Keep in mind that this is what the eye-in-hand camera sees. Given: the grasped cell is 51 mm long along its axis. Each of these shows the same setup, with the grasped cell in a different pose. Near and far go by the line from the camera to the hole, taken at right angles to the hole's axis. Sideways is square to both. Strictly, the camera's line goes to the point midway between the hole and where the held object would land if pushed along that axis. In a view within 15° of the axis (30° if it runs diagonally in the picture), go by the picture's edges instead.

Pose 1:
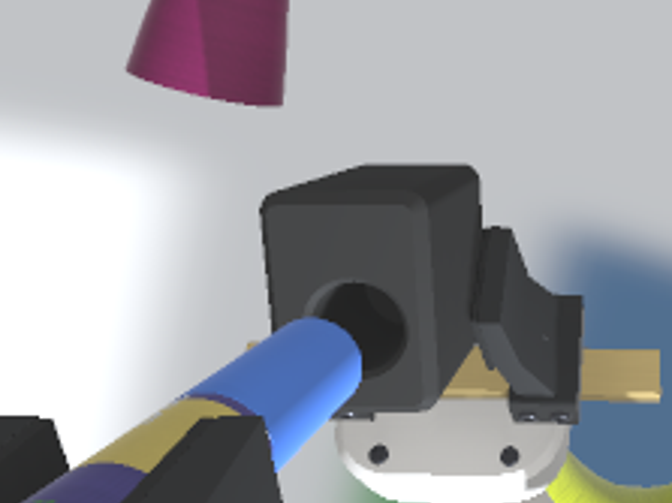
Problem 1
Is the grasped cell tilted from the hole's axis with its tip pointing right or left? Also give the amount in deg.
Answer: 0 degrees
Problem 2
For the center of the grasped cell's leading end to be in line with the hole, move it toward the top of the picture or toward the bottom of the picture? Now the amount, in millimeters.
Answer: 0.0 mm
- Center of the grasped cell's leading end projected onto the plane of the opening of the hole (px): [355, 329]

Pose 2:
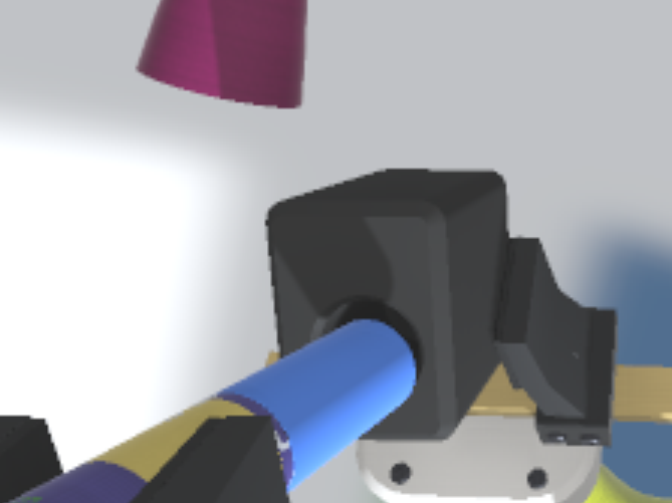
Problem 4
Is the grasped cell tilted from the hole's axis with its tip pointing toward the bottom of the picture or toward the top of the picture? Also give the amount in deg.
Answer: Down, 6 degrees
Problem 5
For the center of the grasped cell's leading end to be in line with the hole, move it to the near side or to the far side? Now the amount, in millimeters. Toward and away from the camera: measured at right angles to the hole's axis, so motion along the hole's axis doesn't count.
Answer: Far side, 2.3 mm
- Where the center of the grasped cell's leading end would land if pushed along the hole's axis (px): [386, 352]

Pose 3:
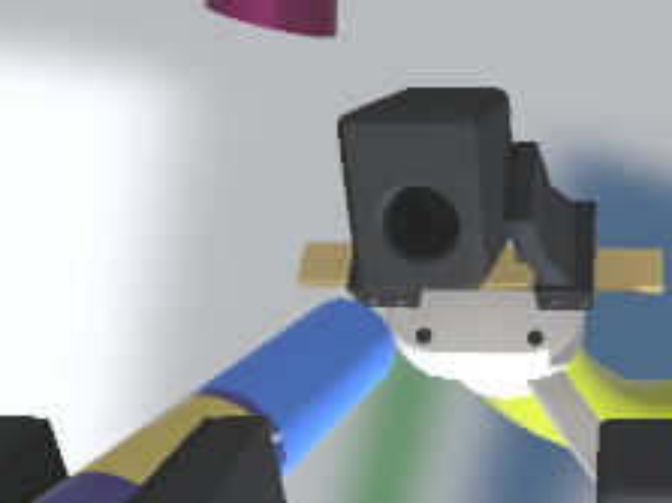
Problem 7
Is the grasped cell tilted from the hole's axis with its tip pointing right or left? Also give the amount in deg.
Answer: Right, 8 degrees
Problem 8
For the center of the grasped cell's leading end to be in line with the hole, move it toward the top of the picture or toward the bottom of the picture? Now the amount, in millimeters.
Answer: Up, 2.9 mm
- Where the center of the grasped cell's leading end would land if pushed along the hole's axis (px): [441, 237]

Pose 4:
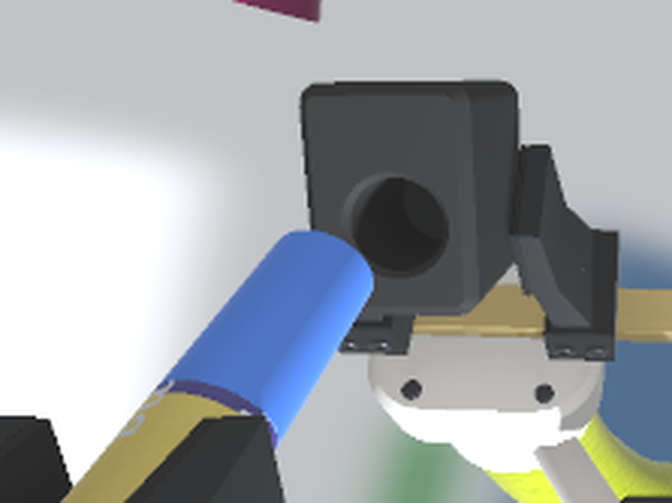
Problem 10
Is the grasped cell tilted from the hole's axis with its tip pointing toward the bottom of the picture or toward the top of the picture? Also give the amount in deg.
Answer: Up, 20 degrees
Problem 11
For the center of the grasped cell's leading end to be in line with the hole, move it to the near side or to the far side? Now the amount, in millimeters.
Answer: Near side, 3.5 mm
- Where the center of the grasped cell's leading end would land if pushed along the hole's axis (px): [379, 238]
